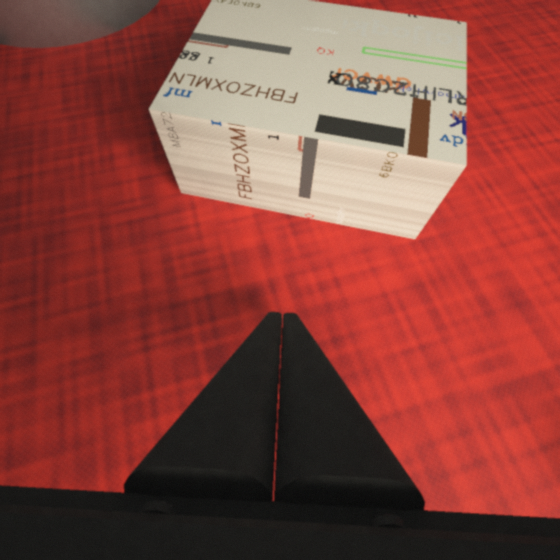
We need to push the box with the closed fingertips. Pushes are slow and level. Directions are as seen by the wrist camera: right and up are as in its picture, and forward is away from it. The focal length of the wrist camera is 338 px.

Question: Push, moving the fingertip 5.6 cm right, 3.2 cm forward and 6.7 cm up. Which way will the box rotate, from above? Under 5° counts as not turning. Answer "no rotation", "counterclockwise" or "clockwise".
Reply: counterclockwise

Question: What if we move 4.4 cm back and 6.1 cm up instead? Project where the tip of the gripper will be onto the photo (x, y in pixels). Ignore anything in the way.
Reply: (281, 49)

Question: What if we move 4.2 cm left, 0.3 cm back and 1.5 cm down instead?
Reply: (154, 368)
